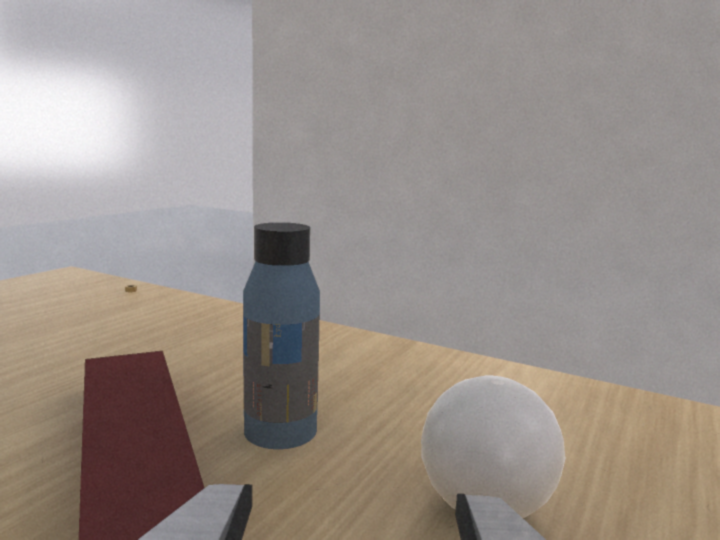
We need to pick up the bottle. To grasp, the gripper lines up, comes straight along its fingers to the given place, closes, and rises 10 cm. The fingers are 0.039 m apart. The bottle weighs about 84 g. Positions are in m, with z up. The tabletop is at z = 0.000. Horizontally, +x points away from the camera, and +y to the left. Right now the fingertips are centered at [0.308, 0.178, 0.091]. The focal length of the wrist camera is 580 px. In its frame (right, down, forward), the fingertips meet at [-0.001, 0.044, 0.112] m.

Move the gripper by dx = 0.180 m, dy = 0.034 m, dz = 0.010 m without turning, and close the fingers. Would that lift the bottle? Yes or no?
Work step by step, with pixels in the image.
Open fingertips: [249, 251] and [329, 254]
Their height above the table: 0.101 m
Way in: clear.
The fingers overlap it by 0.004 m from their tips.
They meet a corner or a slope.
That's too steep for friction to hold.
Answer: No
